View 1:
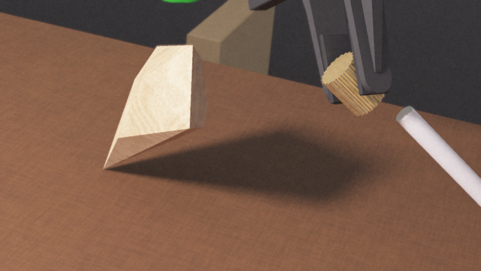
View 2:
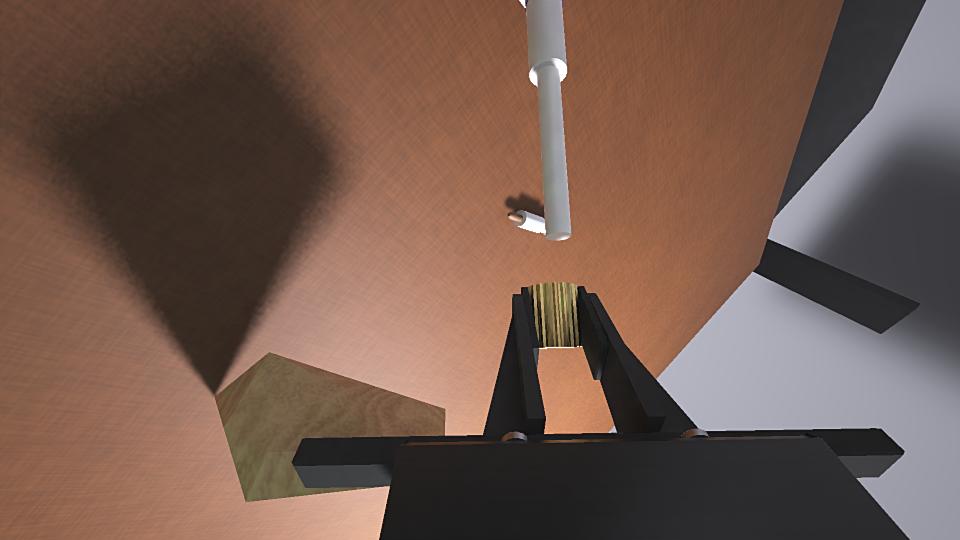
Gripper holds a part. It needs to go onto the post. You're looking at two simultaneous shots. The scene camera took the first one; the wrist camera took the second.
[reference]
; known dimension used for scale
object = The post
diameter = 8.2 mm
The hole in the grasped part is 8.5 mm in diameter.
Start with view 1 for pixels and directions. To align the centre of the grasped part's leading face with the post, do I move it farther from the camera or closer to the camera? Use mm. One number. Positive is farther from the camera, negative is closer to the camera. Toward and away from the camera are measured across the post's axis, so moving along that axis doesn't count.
+1.7

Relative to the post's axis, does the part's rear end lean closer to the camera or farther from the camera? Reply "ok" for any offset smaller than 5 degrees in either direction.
ok

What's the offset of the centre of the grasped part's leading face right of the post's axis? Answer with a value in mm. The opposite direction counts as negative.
-6.0

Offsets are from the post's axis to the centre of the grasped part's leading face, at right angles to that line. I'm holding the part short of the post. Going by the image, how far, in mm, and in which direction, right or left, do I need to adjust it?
6.0 mm, right

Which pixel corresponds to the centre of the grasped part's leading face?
(369, 100)

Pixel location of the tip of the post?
(404, 113)

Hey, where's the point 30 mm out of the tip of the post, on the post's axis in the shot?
(355, 64)

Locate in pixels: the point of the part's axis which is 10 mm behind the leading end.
(353, 84)

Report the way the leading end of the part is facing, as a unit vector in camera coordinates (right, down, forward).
[0.70, 0.63, 0.35]

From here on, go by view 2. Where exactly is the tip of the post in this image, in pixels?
(558, 236)

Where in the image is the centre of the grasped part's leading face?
(551, 287)

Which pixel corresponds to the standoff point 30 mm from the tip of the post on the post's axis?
(564, 329)

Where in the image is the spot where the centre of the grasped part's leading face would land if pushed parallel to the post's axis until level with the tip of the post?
(548, 242)

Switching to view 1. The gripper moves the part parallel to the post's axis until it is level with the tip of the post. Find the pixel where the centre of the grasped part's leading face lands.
(394, 125)
